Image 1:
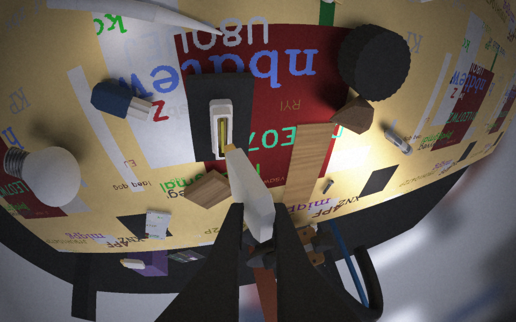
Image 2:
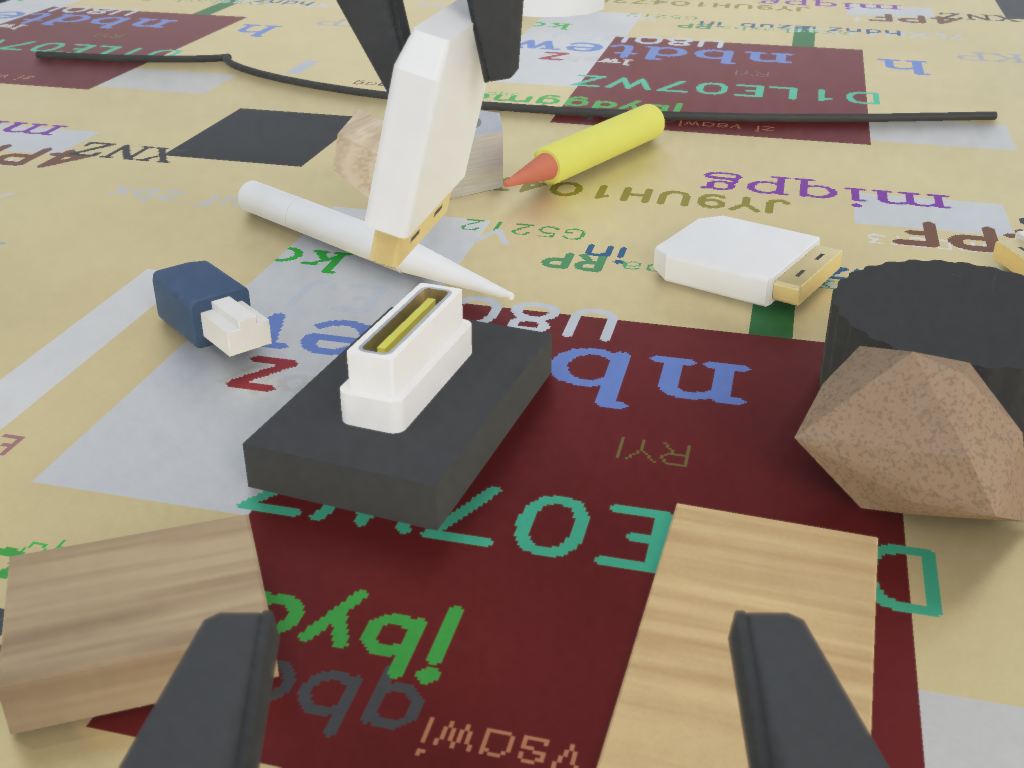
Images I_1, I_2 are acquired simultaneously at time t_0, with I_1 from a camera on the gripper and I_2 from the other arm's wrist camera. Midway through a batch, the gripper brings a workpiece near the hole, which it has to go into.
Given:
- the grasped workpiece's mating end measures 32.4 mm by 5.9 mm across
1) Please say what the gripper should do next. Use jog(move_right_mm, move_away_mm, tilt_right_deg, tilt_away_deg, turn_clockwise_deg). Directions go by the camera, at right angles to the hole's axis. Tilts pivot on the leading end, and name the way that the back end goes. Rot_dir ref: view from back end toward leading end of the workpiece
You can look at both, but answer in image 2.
jog(-1.4, 3.8, -13, 6, 5)
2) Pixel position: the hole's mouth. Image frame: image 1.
x=222, y=139
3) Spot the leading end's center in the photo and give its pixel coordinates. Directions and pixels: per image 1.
x=230, y=165
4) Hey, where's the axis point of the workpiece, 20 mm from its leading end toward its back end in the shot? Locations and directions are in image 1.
x=244, y=190
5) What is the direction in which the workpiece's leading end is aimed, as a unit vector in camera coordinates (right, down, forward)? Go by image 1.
[-0.44, -0.65, 0.62]
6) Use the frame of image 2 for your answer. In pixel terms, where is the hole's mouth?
x=407, y=318
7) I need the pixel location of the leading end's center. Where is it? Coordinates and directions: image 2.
x=410, y=234
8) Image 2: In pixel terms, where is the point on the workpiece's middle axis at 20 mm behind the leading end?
x=429, y=143
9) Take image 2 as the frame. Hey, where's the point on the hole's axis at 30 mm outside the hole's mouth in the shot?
x=401, y=186
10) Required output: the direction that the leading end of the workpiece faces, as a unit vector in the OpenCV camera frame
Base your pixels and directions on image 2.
[-0.23, 0.81, 0.53]
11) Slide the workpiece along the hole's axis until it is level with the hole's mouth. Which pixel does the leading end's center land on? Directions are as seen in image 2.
x=414, y=326
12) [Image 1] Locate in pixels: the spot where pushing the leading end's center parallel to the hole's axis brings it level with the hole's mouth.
x=227, y=142
